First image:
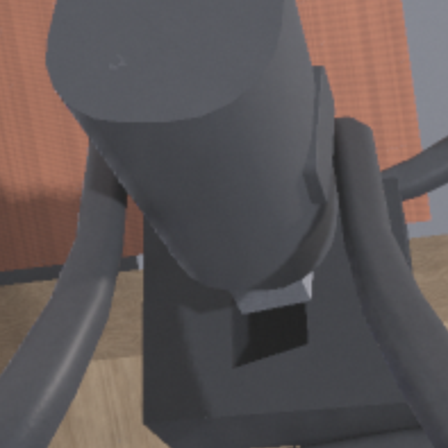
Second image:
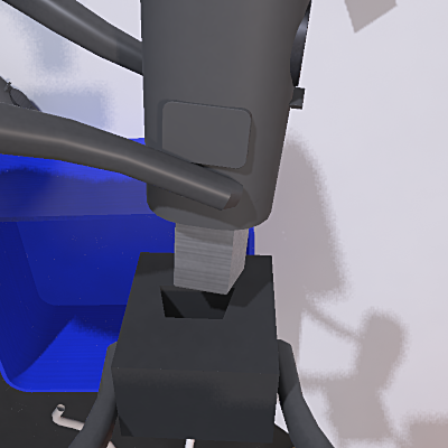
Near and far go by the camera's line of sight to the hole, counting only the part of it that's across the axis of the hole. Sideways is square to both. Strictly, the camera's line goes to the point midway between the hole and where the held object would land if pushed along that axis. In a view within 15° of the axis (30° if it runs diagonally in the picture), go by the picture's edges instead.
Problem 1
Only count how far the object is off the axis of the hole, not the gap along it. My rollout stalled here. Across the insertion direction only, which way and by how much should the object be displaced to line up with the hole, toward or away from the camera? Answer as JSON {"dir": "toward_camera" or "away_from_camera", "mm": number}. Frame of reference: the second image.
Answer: {"dir": "away_from_camera", "mm": 3.6}
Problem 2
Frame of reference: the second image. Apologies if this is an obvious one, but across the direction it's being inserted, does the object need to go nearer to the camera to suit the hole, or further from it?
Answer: further
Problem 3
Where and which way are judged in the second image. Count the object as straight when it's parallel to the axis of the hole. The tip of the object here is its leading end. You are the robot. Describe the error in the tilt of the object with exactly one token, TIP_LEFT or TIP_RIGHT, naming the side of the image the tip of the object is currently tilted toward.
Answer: TIP_LEFT
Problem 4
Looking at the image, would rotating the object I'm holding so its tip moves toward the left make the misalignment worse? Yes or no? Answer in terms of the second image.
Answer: Yes
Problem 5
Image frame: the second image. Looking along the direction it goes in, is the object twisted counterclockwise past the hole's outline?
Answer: No.
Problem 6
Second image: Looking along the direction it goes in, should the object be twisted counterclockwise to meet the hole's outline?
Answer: Yes.
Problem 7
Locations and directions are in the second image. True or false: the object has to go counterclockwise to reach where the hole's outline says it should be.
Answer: True.
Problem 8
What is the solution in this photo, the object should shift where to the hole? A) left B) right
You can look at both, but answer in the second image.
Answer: A
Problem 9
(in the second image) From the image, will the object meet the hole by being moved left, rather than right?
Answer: Yes
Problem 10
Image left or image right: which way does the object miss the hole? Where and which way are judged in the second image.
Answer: Image right
